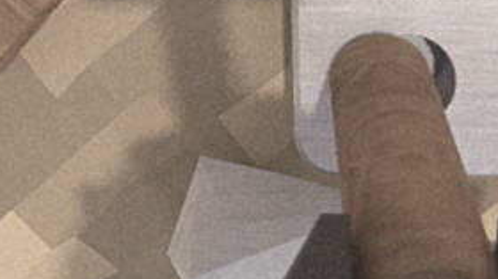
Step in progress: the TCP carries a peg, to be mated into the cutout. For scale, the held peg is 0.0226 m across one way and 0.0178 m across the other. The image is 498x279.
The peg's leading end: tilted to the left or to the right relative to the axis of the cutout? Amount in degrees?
left, 2°
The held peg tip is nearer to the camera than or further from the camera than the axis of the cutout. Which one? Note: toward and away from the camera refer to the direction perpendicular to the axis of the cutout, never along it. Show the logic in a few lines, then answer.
Leading end at [380, 81], cutout at [405, 82]
Gap along the axis ≈ 3.0 mm
Pushed straight in, it lands at [379, 76]
Its miss has a component of 9.7 px nearer to the camera
Scale that way ≈ 4.16 px/mm
Offset = 9.7 / 4.16 = 2.3 mm
Final answer: nearer
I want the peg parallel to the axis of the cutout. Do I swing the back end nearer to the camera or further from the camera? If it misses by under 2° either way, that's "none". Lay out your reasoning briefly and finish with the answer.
Leading end at [380, 81]
50 mm back along its center line: [406, 199]
If it were straight, that would be at [391, 175]
The difference has a component of 26.7 px further from the camera
At about 5.2 px/mm, that's 26.7 / 5.2 = 5.1 mm
Its back end leans asin(5.1 / 50) = 6° that way, so its leading end points nearer to the camera
Final answer: nearer
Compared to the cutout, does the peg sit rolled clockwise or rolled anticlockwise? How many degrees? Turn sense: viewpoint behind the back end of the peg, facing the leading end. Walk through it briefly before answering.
Across its leading end, its midline runs from [329, 81] to [430, 80]
Matched to the cutout, that would run from [329, 81] to [430, 80]
So it's rolled about 0°
Final answer: 0°
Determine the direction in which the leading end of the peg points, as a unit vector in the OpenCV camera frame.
[-0.05, -0.61, 0.79]
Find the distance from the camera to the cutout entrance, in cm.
20.3 cm
